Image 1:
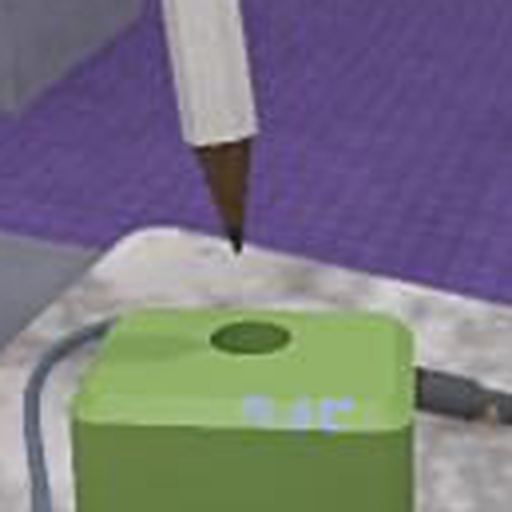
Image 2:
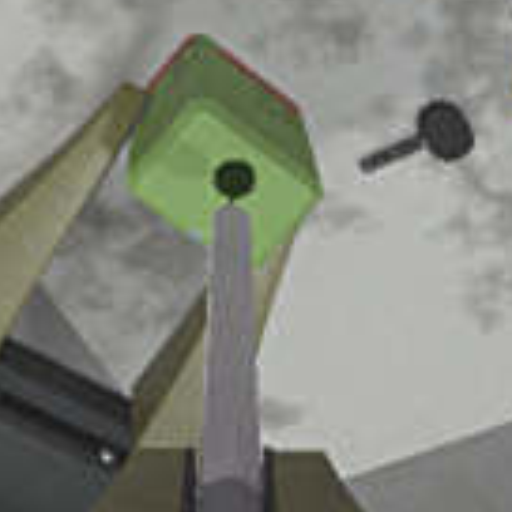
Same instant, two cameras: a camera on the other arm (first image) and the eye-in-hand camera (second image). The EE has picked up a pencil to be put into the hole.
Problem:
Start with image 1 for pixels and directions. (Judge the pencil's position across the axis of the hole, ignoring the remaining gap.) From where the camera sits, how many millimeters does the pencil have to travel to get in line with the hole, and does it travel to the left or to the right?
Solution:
1.1 mm, to the right

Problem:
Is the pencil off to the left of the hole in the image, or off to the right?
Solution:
It's off to the left.

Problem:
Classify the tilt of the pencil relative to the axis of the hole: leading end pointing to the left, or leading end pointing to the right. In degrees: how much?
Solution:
Right, 7 deg

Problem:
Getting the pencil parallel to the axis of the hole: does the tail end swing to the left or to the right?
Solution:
Right
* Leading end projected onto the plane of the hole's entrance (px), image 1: [241, 340]

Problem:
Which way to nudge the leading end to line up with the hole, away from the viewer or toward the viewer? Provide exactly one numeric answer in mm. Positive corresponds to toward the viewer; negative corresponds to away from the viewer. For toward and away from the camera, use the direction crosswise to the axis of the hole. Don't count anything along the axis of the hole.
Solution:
-0.8

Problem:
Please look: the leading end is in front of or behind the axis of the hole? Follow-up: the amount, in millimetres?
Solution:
In front, 0.8 mm
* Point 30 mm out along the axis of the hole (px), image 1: [243, 92]
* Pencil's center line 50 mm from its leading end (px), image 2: [230, 290]
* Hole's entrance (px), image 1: [250, 337]
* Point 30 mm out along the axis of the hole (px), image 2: [242, 242]
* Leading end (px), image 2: [231, 201]
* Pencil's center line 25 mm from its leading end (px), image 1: [205, 40]
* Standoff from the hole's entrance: 11.1 mm
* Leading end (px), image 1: [238, 252]
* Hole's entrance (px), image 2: [234, 179]
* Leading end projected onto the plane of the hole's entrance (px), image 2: [228, 179]

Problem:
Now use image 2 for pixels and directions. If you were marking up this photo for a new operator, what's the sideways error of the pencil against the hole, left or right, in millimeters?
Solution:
Left, 1.3 mm

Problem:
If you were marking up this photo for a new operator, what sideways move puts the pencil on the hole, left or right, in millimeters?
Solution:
Right, 1.3 mm
